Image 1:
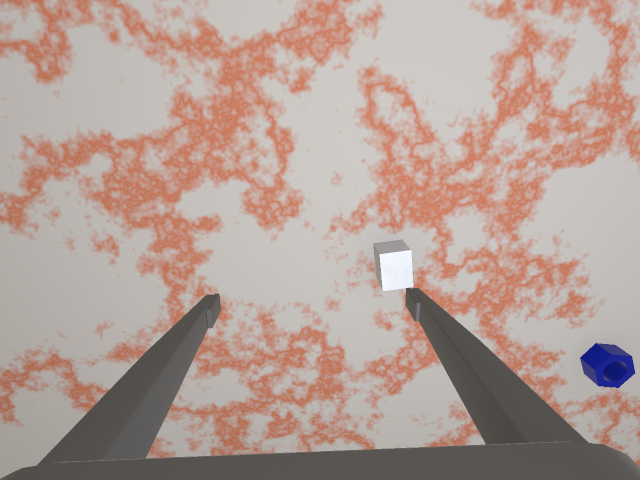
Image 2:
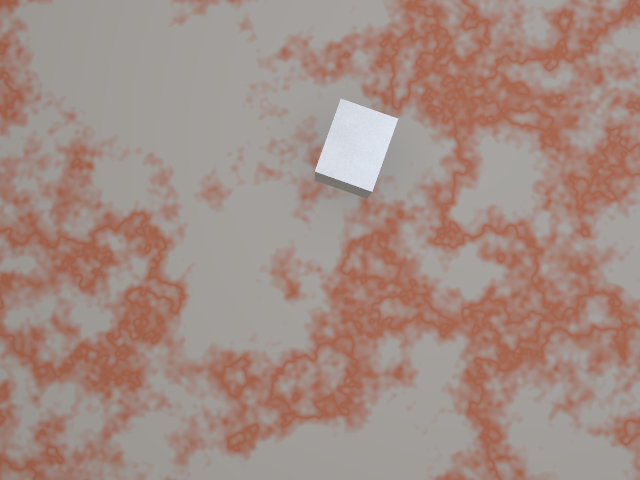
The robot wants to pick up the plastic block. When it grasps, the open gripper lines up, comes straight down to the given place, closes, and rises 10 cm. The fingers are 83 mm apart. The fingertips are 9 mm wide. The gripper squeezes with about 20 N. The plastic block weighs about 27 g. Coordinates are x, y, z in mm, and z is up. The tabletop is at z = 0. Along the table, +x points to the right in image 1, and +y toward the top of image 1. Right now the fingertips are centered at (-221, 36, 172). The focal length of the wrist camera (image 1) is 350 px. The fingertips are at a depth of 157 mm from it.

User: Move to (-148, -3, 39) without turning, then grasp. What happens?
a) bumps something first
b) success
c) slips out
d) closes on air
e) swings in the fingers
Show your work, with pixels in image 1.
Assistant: Open fingertips: (348, 270) and (445, 267)
Their height above the table: 39 mm
Way in: clear.
Between the pads: nothing. They close 7 mm short of it.
Answer: d

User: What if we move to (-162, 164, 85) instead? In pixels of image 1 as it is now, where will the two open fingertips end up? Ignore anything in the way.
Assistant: (341, 33) and (482, 31)

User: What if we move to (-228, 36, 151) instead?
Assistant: (216, 282) and (380, 277)

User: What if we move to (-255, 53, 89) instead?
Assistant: (197, 221) and (324, 218)
